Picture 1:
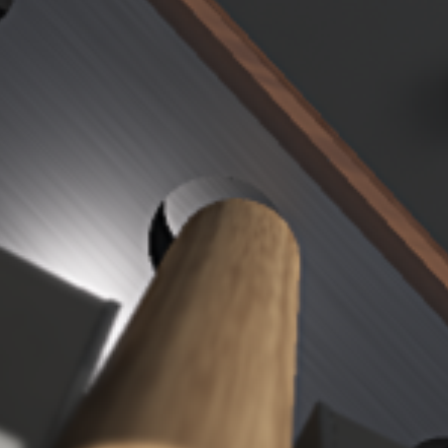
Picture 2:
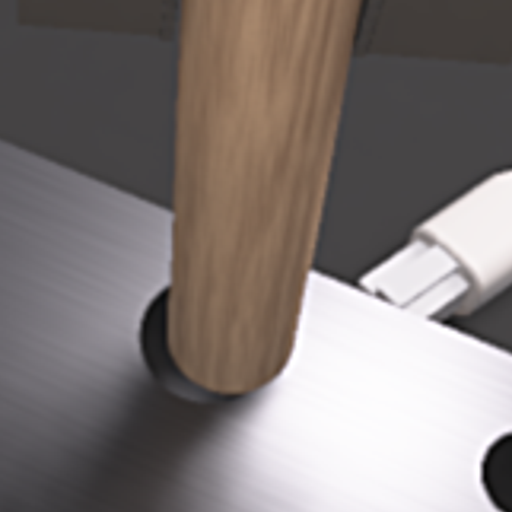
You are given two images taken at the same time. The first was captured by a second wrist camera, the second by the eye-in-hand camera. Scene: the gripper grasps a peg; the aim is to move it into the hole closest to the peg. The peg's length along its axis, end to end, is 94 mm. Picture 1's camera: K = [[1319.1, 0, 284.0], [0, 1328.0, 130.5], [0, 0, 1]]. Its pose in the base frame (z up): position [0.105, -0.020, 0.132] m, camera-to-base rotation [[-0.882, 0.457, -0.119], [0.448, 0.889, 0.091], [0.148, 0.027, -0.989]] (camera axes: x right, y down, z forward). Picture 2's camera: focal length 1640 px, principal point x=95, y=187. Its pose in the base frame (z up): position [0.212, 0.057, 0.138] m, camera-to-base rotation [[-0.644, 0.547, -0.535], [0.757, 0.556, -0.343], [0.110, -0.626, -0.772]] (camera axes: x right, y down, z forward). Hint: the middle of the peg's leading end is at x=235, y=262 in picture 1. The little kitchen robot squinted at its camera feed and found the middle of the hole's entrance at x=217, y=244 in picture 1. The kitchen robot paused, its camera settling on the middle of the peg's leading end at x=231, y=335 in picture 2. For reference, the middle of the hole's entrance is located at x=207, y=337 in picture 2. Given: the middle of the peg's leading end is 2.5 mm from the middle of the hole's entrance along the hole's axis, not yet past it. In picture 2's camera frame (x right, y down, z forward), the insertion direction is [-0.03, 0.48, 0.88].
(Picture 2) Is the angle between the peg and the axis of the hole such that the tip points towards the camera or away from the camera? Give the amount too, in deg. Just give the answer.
2 deg towards
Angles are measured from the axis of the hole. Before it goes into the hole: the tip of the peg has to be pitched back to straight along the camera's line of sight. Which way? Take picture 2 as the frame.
Away from the lens
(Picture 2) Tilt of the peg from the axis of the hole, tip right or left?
Right
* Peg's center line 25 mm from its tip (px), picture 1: x=222, y=307
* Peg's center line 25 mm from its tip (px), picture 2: x=242, y=239
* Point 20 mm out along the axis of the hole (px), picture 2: x=222, y=271
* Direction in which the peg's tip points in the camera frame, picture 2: [0.02, 0.52, 0.85]
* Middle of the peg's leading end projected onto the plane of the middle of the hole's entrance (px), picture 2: x=230, y=342
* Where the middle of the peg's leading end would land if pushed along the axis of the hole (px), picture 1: x=236, y=257
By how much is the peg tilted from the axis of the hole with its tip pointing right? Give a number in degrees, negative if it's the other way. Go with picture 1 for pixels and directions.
1
